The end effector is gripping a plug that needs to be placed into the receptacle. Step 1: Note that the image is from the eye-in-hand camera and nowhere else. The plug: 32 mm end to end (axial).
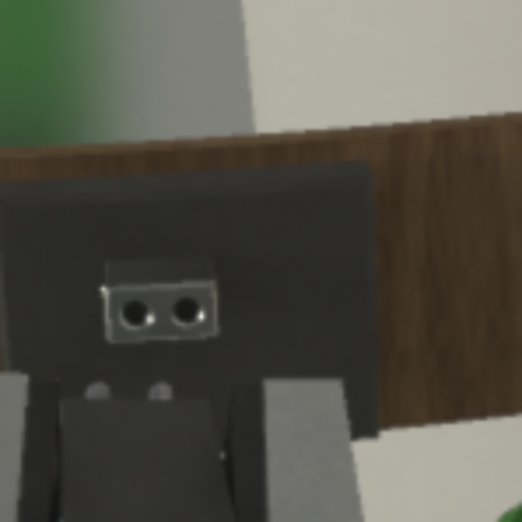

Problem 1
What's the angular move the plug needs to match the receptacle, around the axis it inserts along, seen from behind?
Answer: 5 degrees counterclockwise
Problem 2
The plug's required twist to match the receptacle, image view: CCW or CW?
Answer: CCW
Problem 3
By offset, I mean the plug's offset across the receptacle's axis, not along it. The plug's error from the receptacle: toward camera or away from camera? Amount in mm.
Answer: Toward camera, 4 mm.
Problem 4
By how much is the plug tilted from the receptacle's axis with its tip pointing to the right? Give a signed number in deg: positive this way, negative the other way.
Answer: -3
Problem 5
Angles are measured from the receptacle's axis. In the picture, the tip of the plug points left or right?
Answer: left
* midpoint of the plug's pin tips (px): (130, 394)
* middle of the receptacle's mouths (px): (161, 313)
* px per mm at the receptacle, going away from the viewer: 9.2
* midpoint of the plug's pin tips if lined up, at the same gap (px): (165, 432)
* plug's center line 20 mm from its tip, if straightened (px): (127, 503)
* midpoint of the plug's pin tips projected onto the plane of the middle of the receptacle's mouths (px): (132, 280)
